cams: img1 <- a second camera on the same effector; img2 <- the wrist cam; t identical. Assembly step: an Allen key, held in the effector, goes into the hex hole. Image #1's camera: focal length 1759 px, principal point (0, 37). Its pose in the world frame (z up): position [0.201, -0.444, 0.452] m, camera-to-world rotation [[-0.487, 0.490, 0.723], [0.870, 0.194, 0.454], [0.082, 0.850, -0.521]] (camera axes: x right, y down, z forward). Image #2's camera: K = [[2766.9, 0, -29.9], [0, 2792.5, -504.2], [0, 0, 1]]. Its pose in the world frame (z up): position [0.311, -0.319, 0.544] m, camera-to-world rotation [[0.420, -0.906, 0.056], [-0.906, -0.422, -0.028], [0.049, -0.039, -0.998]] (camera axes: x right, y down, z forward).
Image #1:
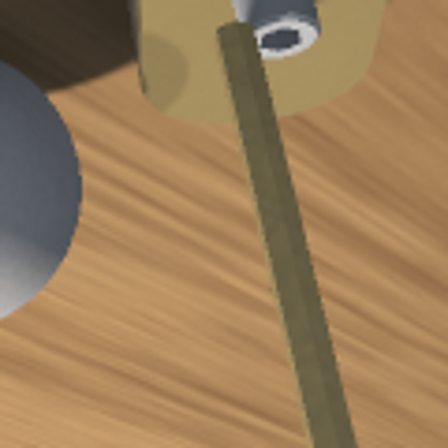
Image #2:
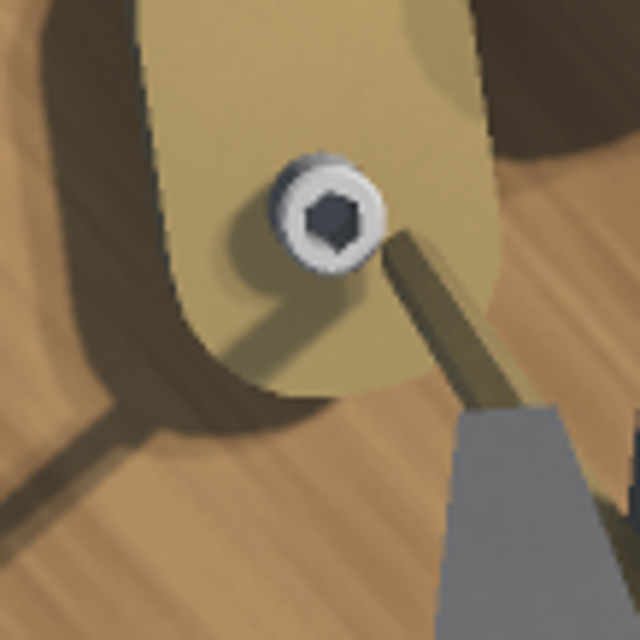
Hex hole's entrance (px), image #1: (281, 39)
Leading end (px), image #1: (233, 30)
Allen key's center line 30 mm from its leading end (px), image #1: (319, 393)
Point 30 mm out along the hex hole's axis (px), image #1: (351, 400)
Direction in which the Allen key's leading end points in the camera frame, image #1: [-0.13, -0.84, 0.52]
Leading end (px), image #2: (406, 255)
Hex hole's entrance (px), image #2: (333, 222)
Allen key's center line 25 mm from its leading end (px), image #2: (485, 378)
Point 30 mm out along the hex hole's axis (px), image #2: (445, 361)
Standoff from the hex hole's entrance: 0 mm
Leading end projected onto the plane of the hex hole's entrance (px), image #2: (406, 254)
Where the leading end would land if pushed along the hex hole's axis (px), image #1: (232, 28)

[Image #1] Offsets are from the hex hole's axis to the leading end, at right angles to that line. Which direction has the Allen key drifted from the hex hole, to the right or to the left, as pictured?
It has drifted to the left.

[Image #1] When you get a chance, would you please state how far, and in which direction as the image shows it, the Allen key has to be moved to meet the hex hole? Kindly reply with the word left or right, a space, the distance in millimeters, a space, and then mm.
right 4 mm

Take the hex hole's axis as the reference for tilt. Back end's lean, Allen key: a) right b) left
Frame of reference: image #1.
a

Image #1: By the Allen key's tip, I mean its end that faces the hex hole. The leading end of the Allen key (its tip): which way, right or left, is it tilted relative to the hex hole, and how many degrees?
Left, 3°

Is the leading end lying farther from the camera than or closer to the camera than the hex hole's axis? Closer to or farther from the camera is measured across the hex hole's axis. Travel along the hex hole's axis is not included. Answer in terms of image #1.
Closer

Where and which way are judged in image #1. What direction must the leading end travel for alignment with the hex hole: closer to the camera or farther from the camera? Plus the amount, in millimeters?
Farther, 3 mm

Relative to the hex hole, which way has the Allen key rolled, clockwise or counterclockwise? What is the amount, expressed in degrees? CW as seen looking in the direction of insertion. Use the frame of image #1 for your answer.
Clockwise, 4 degrees

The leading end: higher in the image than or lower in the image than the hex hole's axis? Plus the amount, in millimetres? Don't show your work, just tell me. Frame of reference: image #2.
Lower, 2 mm

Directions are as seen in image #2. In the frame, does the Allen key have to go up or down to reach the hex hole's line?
It has to go up in the frame.
